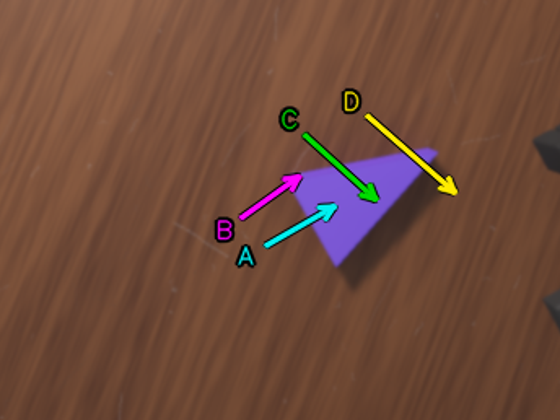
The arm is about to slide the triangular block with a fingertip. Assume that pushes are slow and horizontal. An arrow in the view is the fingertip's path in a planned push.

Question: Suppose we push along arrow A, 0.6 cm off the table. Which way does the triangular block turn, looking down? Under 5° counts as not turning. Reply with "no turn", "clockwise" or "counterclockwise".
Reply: no turn
